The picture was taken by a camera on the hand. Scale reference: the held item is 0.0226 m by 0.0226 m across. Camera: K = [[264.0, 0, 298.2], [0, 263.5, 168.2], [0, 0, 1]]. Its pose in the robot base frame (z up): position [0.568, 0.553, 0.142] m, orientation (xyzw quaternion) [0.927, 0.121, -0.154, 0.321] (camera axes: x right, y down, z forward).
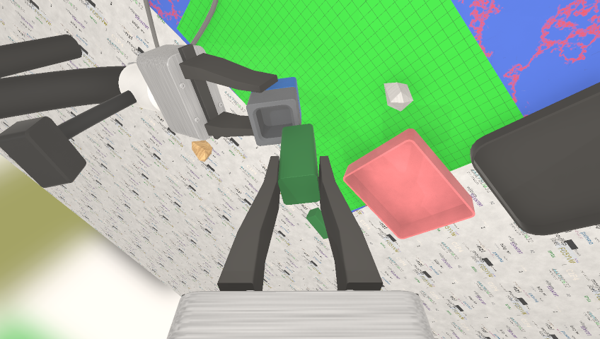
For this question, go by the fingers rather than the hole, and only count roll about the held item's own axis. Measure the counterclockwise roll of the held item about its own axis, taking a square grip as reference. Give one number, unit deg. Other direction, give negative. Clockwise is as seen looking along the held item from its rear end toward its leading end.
9
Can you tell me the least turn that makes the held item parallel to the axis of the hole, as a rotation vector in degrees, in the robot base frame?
[-1, 0, 0]
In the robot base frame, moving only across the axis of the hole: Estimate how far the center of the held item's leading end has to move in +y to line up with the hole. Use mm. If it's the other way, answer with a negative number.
8.1
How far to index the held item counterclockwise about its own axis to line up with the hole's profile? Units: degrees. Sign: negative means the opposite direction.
-1
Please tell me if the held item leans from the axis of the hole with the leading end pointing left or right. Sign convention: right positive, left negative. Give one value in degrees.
0
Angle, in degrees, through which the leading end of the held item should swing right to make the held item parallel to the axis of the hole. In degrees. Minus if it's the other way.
0
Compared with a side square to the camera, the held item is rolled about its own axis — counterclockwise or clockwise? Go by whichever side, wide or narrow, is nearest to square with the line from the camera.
counterclockwise
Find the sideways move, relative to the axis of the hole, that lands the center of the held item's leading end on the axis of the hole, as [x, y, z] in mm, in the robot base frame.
[-17.5, 8.1, 6.9]
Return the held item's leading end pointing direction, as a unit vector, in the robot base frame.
[-0.37, 0.01, -0.93]
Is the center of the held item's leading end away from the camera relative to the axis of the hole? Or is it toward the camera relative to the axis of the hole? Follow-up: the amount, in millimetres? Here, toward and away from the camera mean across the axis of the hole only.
away, 8.9 mm
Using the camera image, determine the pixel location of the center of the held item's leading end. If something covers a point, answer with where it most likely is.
(299, 138)
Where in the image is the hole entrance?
(275, 124)
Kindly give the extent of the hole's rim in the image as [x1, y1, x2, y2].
[254, 106, 294, 140]
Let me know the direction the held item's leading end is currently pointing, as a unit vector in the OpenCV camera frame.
[0.00, -0.64, 0.76]
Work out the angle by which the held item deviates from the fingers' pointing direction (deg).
0 deg
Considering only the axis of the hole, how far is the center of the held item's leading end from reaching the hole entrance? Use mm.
2.3 mm
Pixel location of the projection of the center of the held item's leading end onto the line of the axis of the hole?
(274, 125)
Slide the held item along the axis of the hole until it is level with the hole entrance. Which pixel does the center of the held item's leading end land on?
(299, 136)
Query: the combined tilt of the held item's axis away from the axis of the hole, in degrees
1 deg
